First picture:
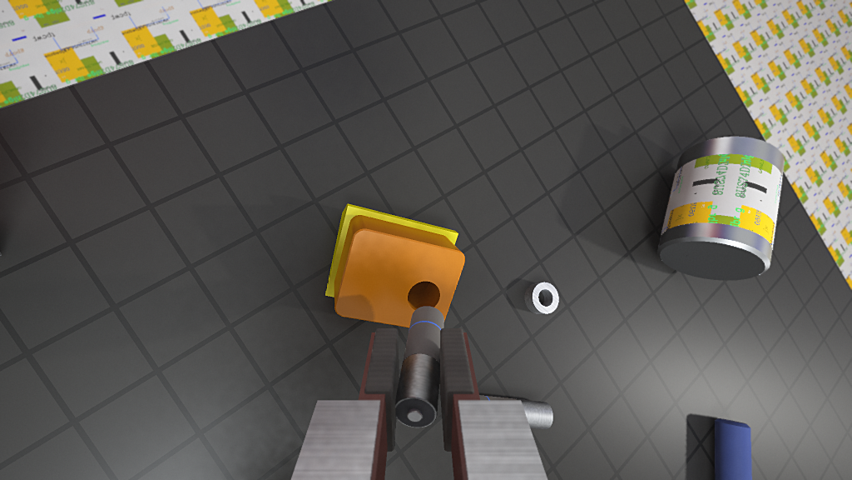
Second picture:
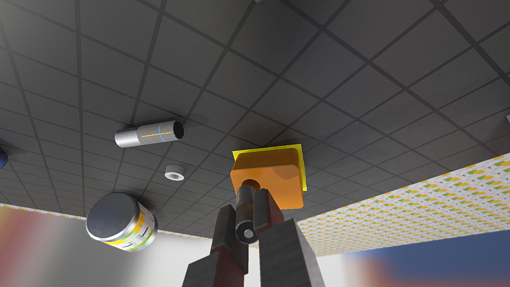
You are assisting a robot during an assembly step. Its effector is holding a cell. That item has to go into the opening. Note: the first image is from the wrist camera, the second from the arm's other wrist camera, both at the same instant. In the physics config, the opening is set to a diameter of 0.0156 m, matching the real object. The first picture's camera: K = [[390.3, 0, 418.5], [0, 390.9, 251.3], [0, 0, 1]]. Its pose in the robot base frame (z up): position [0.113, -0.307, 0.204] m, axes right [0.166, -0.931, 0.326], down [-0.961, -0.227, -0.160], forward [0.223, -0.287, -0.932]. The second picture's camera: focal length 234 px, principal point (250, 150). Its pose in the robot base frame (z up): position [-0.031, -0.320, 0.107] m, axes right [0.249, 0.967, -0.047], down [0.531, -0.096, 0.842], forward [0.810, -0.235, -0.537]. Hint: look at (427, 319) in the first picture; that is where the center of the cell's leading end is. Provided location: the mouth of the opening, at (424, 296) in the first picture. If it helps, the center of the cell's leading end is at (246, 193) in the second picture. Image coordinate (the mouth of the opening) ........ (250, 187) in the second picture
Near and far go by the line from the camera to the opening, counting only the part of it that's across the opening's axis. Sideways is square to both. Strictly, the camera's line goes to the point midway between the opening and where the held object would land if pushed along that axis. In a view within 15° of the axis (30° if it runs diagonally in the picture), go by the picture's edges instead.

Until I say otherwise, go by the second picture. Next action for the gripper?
Swing the cell's rear end 8° to the left and 19° further from the camera, pivoting on its tip. Move the cell 1.9 mm to the right and 4.2 mm further from the camera. Then guide it straight in.
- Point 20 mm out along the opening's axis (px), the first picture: (434, 316)
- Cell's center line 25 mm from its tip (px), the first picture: (422, 359)
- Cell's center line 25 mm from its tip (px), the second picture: (247, 209)
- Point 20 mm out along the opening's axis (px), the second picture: (246, 204)
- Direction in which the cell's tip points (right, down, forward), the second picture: [-0.04, -0.23, 0.97]
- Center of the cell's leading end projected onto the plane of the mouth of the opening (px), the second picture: (249, 182)
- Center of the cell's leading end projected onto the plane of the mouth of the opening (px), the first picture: (421, 305)
